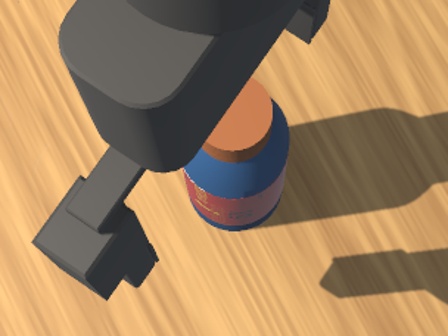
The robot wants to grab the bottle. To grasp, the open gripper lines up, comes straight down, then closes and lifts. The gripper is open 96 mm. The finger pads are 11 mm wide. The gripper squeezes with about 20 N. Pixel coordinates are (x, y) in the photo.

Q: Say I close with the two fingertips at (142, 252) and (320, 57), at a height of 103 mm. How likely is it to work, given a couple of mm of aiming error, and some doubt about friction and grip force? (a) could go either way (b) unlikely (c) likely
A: a
